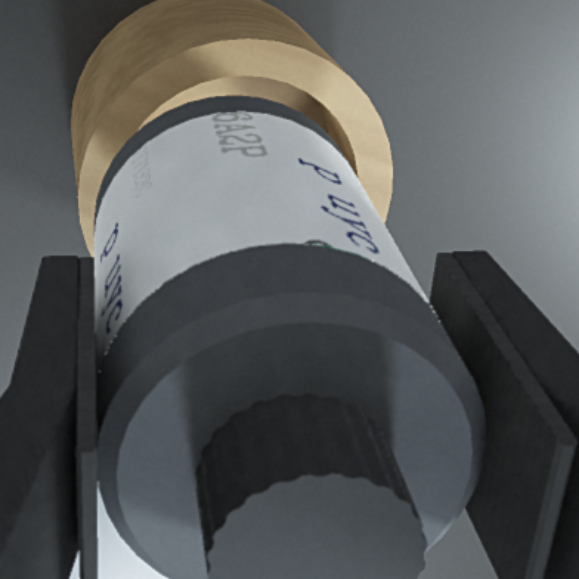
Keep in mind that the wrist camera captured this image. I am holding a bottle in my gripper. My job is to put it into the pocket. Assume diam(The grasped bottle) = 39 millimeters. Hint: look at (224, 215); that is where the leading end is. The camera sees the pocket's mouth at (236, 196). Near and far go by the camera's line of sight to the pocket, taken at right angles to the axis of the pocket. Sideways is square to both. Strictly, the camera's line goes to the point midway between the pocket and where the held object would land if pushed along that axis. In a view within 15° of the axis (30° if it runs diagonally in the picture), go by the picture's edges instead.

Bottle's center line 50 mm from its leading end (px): (276, 410)
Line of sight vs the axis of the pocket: 24°
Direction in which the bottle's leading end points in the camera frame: [-0.01, -0.46, 0.89]
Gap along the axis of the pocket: 13.8 mm
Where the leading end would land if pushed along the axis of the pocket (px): (210, 182)

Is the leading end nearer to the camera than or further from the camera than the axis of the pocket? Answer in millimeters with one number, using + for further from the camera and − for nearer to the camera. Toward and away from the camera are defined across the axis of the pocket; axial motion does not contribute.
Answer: -4.0

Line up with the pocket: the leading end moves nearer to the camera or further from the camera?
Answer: Further

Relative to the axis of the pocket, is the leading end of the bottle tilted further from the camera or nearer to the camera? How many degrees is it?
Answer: Nearer, 1°

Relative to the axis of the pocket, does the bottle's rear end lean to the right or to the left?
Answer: Left

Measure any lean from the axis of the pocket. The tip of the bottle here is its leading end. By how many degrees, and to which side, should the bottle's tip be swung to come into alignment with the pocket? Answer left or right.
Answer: 3 degrees, left
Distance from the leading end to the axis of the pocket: 5.0 mm
